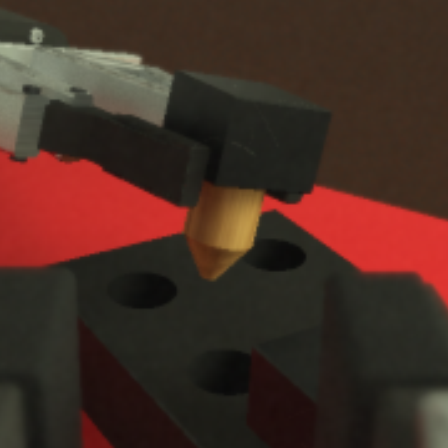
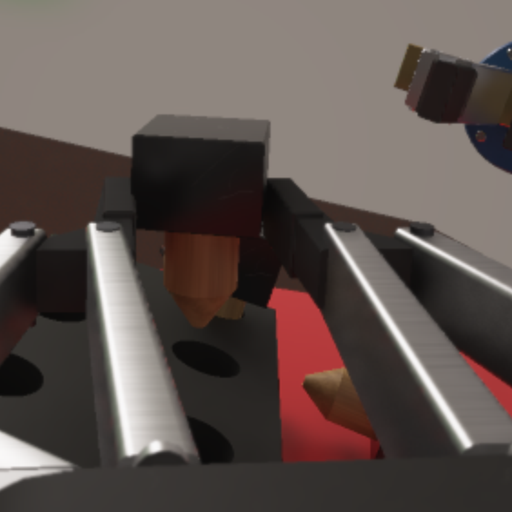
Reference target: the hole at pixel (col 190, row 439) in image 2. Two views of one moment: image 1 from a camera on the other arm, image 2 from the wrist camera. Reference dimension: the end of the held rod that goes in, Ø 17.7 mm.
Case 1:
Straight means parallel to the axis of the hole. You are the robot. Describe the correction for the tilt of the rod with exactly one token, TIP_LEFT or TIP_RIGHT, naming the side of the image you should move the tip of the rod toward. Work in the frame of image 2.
TIP_LEFT

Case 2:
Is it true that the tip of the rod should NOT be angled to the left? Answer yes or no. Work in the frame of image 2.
no

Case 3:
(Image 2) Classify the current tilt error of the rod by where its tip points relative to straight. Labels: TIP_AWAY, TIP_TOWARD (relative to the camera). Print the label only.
TIP_AWAY

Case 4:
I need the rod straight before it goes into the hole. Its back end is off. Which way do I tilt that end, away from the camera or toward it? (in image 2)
Away from the camera.

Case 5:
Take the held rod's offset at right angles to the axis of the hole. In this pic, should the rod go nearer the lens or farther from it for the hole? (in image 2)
Nearer

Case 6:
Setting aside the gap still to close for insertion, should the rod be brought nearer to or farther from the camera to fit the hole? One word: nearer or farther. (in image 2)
nearer
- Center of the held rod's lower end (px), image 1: x=208, y=277
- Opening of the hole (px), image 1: x=141, y=290
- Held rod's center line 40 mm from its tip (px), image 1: x=244, y=123
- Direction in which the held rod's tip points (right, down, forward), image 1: [-0.22, 0.95, 0.22]
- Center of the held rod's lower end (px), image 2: x=198, y=324
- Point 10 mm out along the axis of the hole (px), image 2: x=204, y=397
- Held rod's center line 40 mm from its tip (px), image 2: x=204, y=163
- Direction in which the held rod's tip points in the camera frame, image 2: [-0.03, 0.98, 0.21]
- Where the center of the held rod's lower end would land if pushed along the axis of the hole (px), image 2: x=179, y=381
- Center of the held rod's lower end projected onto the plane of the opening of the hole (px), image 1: x=205, y=328

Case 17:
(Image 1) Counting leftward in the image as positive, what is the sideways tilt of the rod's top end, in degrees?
-11°

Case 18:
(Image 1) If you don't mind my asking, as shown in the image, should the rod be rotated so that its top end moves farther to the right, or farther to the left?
Its top end should move 11° farther to the left.

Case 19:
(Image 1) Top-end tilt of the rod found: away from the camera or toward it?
The top end is tilted 12° away from the camera.

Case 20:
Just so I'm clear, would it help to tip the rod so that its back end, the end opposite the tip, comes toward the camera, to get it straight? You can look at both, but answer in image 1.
Yes

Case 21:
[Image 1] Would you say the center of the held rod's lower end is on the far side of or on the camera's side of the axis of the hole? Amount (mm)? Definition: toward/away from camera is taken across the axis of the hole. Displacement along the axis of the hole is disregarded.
Camera's side, 18 mm

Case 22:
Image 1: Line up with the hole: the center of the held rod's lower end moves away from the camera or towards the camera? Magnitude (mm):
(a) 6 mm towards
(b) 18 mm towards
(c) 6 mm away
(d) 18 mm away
d
